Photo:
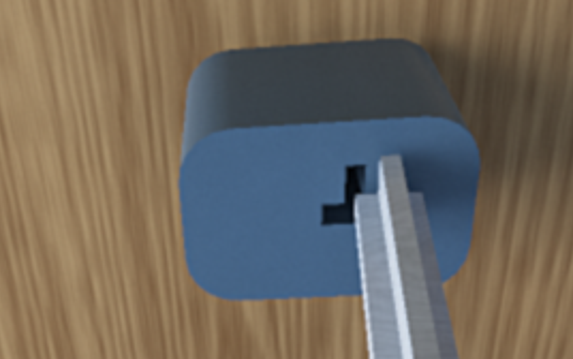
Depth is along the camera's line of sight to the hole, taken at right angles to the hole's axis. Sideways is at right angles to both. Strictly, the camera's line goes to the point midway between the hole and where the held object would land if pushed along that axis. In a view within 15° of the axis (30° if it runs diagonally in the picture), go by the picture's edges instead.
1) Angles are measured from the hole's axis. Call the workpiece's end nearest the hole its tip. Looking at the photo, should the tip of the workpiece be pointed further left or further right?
It should be pointed further left.

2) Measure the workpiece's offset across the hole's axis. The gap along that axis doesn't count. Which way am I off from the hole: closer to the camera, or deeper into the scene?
Closer to the camera.

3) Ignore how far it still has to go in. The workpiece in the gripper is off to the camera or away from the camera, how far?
To the camera, 0.6 mm.

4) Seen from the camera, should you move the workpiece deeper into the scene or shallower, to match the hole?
Deeper

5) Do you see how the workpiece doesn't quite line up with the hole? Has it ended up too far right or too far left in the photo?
It's ended up too far right.

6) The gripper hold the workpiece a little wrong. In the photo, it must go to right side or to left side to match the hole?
Left side
